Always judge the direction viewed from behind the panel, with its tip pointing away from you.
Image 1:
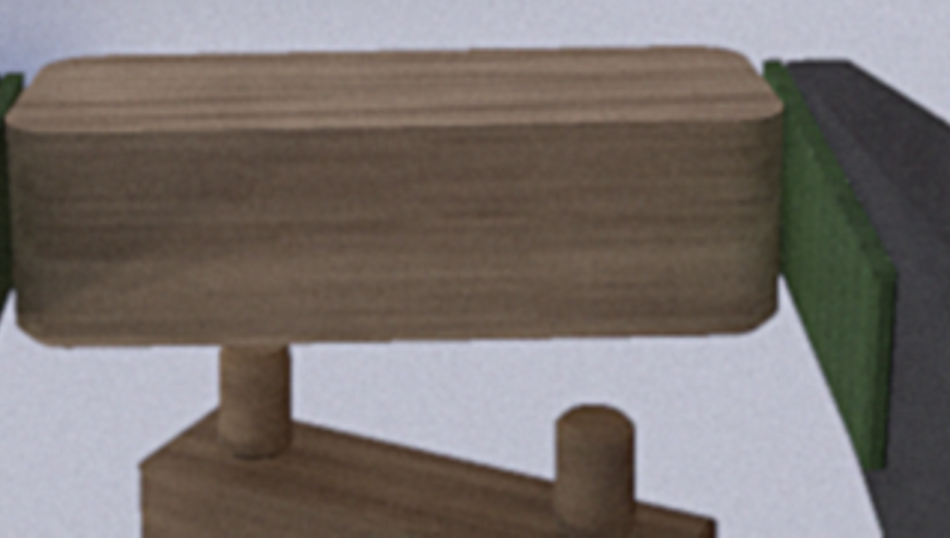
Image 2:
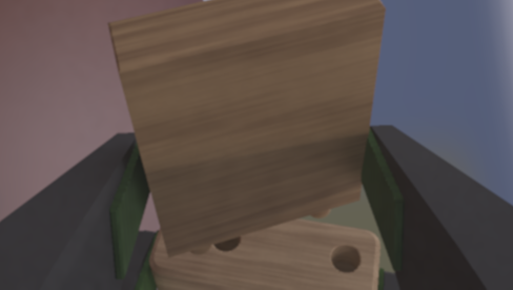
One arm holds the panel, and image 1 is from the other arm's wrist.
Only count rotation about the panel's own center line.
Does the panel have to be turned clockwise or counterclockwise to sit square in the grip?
clockwise
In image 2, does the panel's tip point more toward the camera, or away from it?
away
